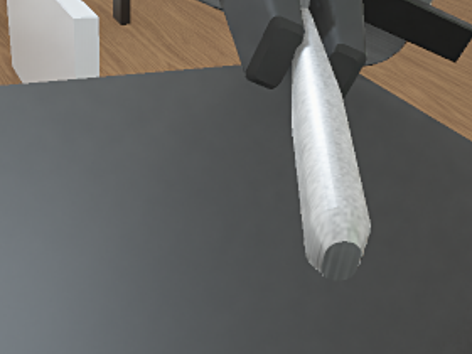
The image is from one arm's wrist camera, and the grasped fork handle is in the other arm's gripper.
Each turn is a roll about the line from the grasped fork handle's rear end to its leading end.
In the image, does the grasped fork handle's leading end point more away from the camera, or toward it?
toward

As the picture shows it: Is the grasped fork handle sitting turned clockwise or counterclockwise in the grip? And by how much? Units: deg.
19° counterclockwise
